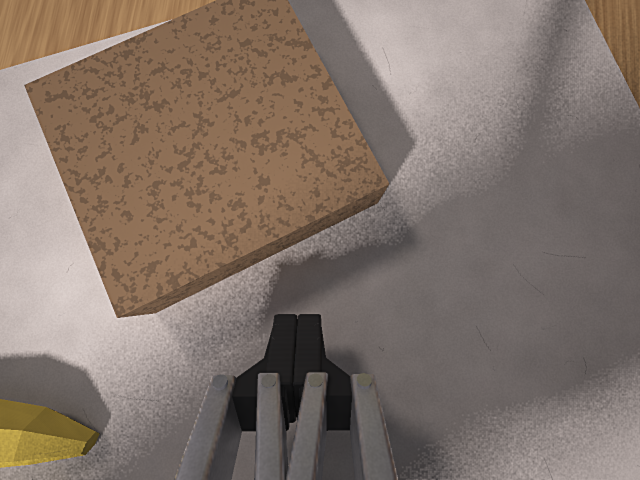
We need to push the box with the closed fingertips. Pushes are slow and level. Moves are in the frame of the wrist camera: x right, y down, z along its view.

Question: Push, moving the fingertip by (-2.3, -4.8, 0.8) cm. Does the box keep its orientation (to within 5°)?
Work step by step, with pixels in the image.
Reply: The push goes from (299, 334) to (246, 216).
In the image, it goes mostly up.
The center of mass is at (213, 148).
The push's line passes through the center of mass.
Pushing up, through the center of mass, slides it with almost no turn.
Answer: Yes
